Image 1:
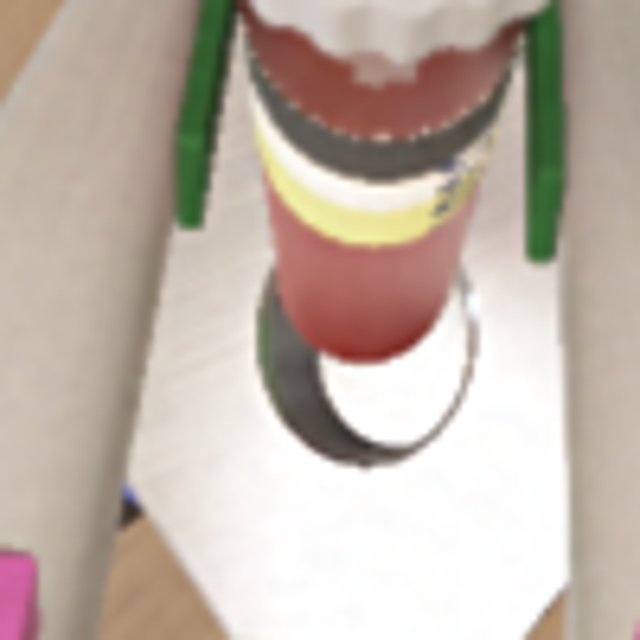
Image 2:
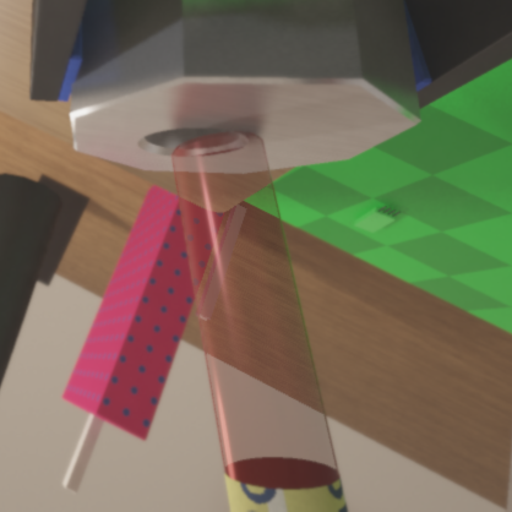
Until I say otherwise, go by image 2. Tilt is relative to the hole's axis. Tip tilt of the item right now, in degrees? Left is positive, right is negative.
+8°
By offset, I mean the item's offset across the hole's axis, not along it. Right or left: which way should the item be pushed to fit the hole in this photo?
It should be pushed to the left.
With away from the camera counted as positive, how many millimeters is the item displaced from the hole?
-3 mm
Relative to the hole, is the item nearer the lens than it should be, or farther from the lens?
Nearer
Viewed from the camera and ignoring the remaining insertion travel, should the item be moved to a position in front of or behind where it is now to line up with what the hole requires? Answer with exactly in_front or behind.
behind
